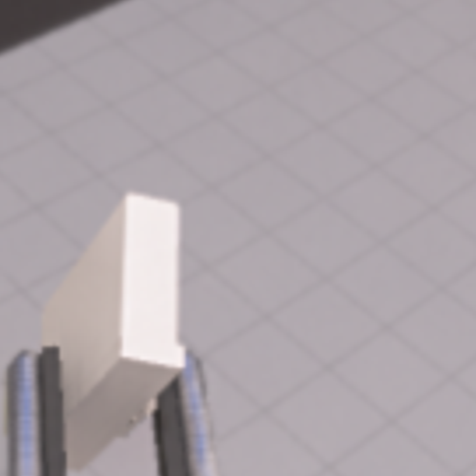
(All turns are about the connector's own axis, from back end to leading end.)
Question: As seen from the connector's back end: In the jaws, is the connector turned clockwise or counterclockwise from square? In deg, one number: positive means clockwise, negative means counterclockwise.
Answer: +17
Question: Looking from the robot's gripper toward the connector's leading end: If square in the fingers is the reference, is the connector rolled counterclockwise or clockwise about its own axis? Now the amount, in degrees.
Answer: Clockwise, 17 deg
